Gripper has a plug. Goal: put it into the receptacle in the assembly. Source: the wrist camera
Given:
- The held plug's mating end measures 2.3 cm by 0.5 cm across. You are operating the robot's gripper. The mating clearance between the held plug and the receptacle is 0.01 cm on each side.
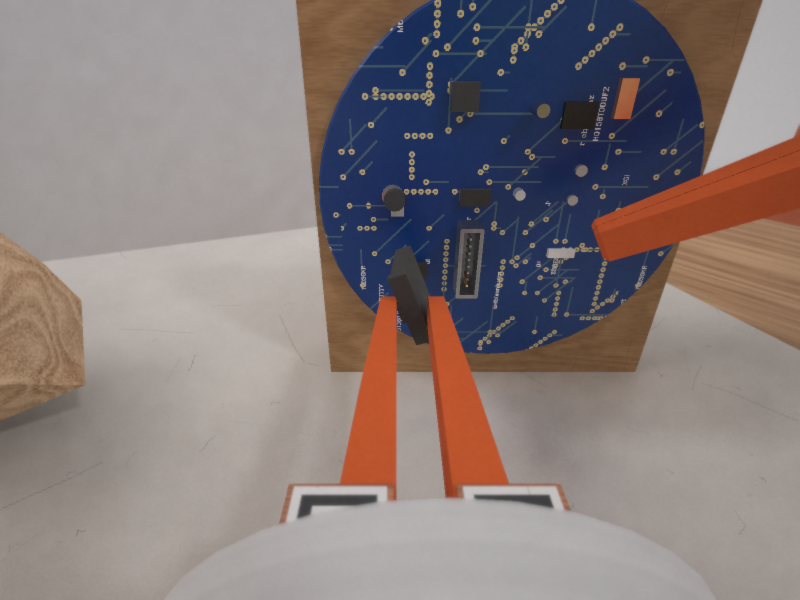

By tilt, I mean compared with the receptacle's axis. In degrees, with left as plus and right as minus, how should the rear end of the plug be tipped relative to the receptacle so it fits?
-6°
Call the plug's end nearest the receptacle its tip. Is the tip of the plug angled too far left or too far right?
Too far right
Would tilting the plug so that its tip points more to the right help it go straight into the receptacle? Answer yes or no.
no
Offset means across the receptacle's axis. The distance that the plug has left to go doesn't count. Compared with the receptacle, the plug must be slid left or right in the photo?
Right
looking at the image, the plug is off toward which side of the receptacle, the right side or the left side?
the left side
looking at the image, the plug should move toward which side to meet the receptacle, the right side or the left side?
the right side
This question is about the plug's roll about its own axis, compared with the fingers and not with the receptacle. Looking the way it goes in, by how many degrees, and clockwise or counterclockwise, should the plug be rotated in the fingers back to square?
It should be rotated 21° clockwise back to square.
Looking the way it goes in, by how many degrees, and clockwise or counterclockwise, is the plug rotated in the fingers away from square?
It's rotated 21° counterclockwise away from square.
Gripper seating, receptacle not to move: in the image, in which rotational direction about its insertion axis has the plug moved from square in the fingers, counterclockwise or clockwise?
Counterclockwise
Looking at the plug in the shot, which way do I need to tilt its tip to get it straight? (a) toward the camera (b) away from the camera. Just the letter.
b
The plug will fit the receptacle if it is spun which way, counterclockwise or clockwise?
clockwise
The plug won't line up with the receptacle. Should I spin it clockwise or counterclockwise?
Spin it 20° clockwise.
